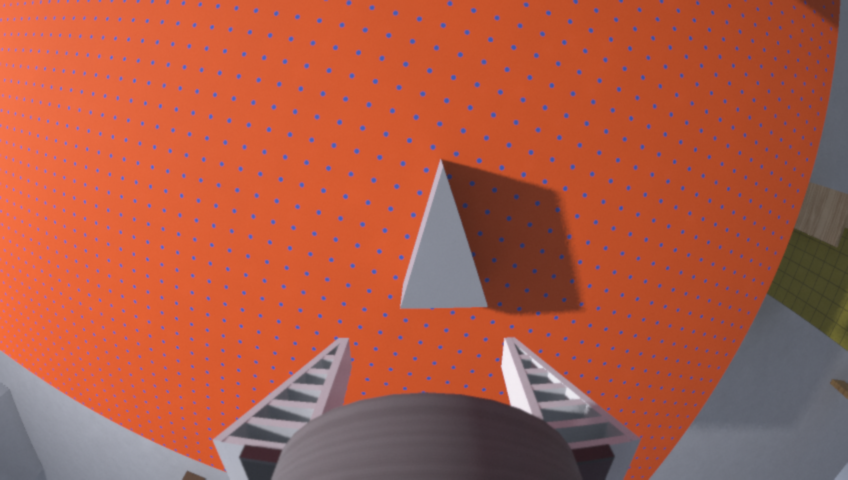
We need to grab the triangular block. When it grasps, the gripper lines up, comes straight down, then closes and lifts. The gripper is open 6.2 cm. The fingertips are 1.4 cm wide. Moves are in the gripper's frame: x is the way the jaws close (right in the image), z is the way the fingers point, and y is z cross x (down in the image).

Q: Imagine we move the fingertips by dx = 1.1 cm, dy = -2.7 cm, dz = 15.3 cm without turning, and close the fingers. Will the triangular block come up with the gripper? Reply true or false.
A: true

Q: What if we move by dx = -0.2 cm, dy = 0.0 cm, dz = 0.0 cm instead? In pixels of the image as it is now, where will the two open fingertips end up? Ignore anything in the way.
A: (345, 352) and (498, 352)

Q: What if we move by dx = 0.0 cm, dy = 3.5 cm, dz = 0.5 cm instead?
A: (359, 408) and (494, 408)

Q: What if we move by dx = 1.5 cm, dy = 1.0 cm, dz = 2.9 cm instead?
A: (393, 338) and (521, 336)

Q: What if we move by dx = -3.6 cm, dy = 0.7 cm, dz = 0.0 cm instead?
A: (270, 361) and (413, 367)
